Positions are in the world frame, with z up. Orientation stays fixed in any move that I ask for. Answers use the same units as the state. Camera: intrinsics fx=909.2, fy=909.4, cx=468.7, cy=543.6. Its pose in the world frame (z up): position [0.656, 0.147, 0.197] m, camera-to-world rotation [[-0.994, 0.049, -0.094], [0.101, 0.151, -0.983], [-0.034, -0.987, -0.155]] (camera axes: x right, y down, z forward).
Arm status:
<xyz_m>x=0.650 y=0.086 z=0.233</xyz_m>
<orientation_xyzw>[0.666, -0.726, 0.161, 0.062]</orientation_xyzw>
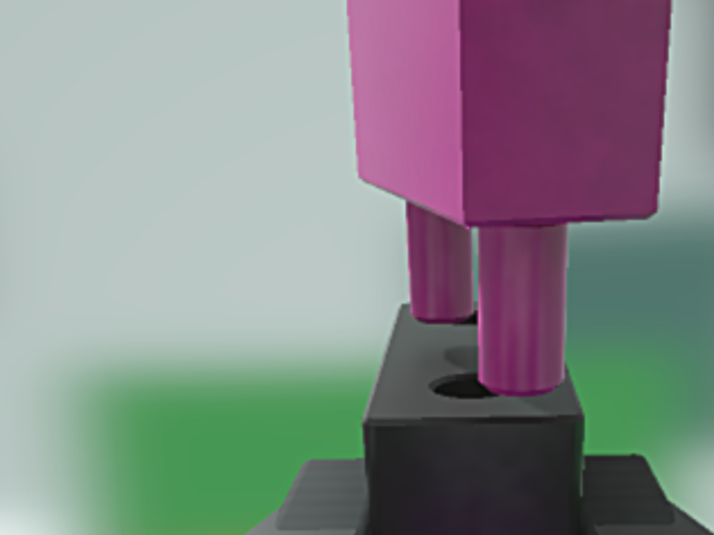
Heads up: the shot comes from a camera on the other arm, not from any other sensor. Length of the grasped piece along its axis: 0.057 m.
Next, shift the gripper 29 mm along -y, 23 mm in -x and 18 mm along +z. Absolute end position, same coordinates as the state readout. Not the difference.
x=0.627 y=0.057 z=0.251

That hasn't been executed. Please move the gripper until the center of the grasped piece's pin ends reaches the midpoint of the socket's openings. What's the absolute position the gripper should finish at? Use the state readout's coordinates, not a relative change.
x=0.649 y=0.078 z=0.234
